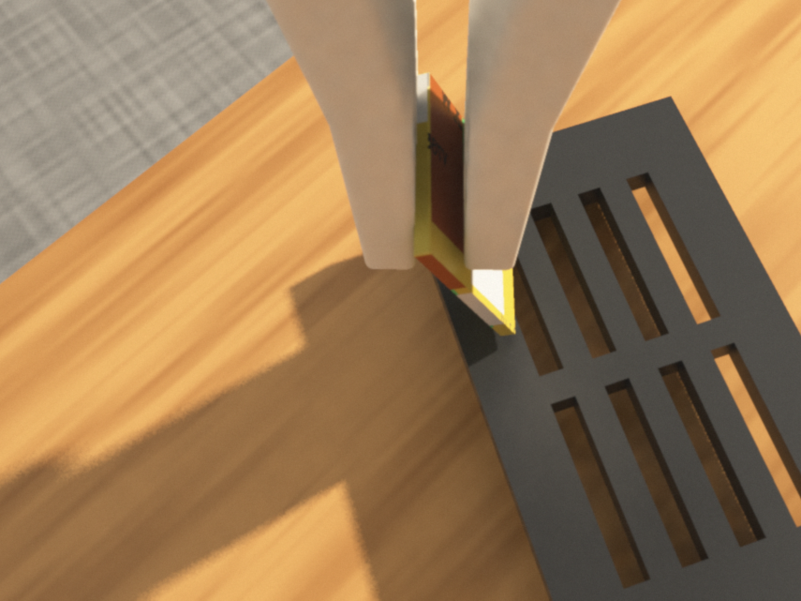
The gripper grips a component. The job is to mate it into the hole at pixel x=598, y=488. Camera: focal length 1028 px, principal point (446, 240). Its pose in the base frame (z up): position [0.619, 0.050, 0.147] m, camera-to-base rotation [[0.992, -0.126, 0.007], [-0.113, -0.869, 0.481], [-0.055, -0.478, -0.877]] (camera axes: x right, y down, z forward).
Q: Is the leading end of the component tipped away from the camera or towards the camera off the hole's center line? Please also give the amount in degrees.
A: Away, 8 degrees
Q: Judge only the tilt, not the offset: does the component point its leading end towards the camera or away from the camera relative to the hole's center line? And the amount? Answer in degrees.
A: Away, 8 degrees
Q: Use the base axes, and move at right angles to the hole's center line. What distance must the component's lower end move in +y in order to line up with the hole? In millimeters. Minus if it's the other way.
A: -34.3
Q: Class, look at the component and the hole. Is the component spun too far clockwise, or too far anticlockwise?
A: clockwise
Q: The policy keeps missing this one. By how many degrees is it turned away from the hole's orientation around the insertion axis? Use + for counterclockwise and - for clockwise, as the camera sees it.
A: -18°
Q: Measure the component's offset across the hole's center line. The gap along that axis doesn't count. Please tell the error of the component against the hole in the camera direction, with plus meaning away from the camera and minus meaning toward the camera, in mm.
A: +31.5 mm
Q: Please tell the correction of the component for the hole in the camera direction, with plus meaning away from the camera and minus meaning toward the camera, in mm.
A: -31.5 mm
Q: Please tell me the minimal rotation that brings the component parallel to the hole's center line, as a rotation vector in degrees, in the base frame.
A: [-3, 18, 0]
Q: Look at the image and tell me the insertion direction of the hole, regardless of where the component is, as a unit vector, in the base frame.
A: [0.00, 0.00, -1.00]
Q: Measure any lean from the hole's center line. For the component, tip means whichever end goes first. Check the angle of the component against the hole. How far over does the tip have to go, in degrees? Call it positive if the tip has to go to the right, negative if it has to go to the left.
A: -17°
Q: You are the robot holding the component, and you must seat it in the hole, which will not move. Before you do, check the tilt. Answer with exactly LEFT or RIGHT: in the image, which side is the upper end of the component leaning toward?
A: LEFT
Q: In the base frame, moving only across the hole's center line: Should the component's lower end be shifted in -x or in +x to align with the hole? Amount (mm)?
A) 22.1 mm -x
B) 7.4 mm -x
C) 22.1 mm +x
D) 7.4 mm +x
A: D
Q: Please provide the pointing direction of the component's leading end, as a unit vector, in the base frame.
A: [0.31, 0.06, -0.95]
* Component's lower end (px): (505, 256)
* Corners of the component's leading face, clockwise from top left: (495, 182), (508, 180), (515, 334), (501, 336)
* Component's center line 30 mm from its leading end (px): (427, 167)
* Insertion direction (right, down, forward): [0.05, 0.48, 0.88]
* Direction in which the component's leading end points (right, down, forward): [0.36, 0.37, 0.86]
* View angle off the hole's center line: 16 degrees
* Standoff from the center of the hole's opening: 2.4 mm
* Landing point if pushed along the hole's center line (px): (505, 263)
